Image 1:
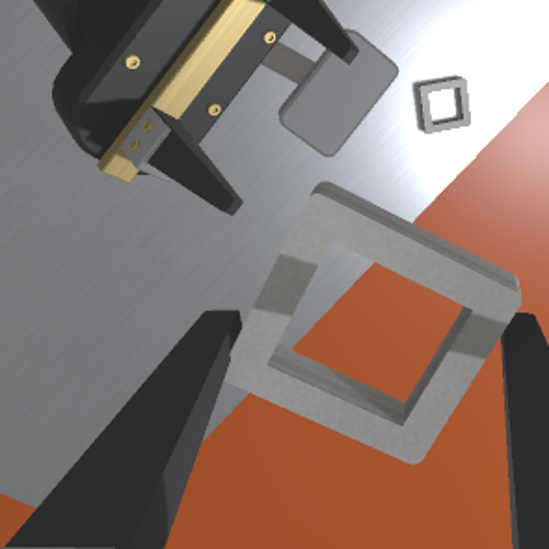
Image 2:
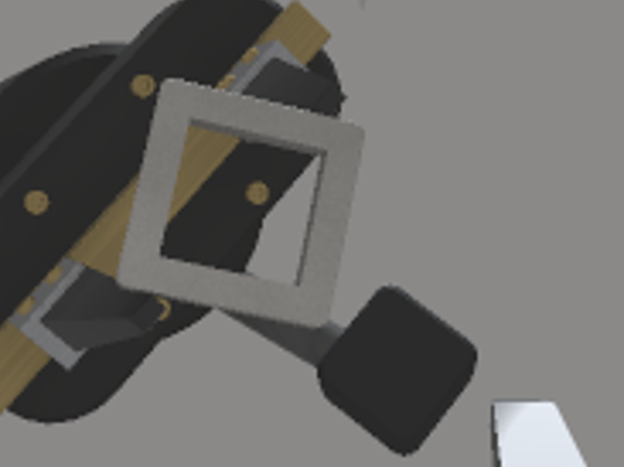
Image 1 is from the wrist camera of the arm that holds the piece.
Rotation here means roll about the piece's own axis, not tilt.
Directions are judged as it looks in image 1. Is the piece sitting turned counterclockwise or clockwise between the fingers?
clockwise
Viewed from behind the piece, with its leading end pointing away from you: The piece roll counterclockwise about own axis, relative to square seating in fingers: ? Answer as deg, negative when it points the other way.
-28
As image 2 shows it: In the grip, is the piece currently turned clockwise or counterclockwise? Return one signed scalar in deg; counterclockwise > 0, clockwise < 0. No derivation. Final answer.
28
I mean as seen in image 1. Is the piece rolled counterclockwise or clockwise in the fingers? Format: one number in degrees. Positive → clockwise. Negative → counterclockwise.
28
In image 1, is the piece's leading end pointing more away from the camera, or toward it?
away
